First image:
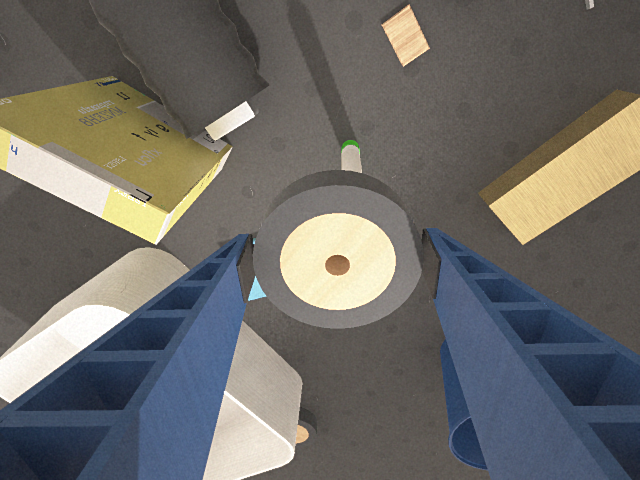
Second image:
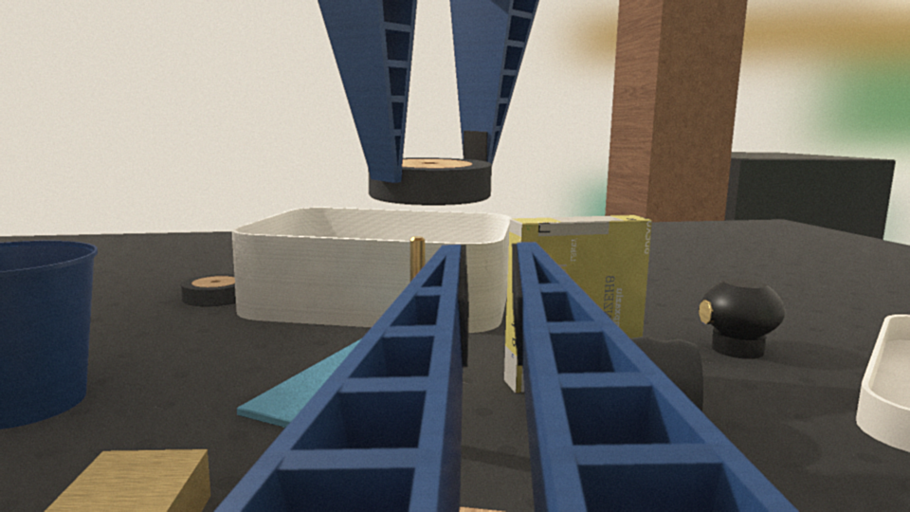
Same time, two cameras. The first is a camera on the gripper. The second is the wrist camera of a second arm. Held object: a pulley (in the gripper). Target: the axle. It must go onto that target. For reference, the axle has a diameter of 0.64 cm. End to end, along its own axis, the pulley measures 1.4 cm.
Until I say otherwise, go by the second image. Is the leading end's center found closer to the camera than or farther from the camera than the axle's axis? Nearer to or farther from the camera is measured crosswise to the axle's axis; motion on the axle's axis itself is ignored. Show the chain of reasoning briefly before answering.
The second image: leading end at (430, 195), axle at (417, 237)
The first image: leading end at (336, 242), axle at (354, 221)
Let g be the gap along the axis, d the offset away from the second image's camera, and s the offset to the right in the second image
s ≈ 5.2 mm
In the second image it looks 17.2 mm out along the axis: 0.98 g + 0.18 d = 17.2
In the first image it looks -6.3 mm across the axis (right is positive): -0.77 d - 0.64 s = -6.3
Solving: g = 16.8 mm, d = 3.9 mm
Answer: farther
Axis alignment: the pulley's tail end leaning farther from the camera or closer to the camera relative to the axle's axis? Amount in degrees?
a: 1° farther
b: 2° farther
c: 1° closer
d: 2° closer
d
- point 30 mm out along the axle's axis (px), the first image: (357, 268)
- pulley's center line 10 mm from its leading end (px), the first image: (337, 259)
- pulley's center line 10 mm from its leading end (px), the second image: (430, 171)
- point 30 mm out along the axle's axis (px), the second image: (417, 164)
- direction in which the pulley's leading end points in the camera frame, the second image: [-0.02, 0.97, 0.24]
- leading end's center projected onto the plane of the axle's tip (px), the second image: (429, 235)
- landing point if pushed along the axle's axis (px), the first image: (337, 219)
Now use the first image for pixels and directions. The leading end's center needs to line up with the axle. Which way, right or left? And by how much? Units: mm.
right, 6.4 mm
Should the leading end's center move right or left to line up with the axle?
right
